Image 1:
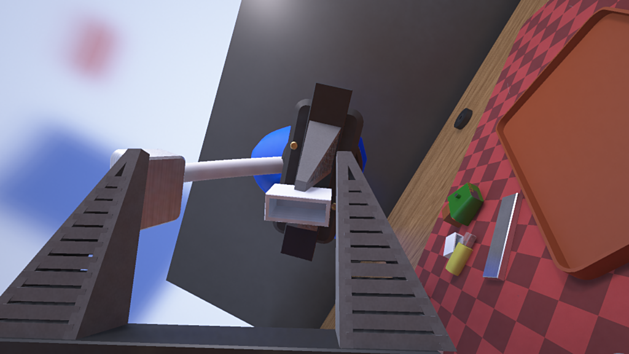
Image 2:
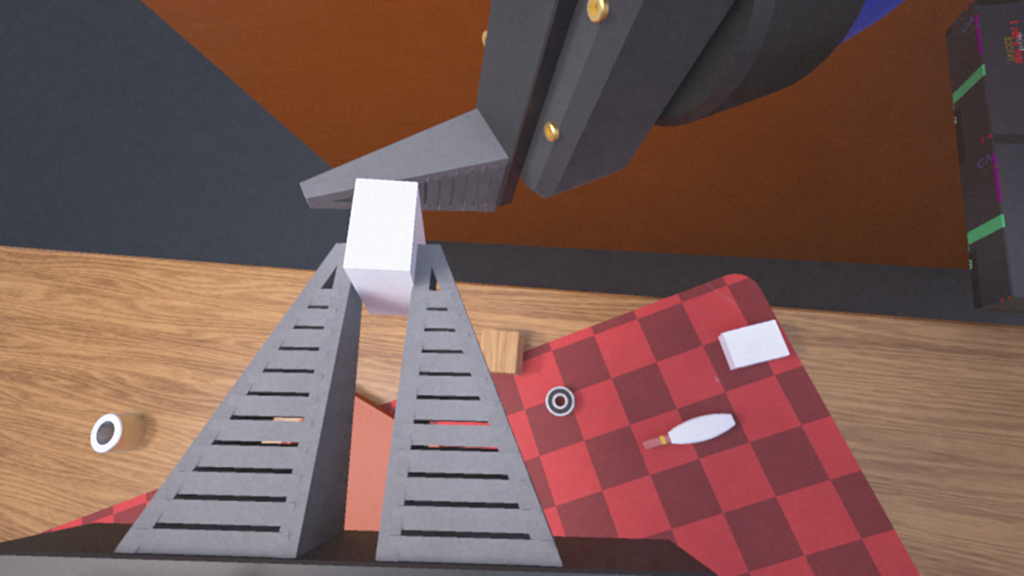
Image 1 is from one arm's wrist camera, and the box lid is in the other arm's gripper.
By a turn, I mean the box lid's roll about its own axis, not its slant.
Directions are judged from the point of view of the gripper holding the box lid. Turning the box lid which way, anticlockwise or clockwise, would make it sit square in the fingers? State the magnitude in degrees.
Anticlockwise, 8 deg

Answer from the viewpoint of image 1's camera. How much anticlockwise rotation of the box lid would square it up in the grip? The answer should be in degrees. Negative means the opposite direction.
-8

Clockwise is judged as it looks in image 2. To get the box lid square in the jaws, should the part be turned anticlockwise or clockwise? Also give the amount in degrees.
Anticlockwise, 8 deg

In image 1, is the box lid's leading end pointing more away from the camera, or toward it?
Toward
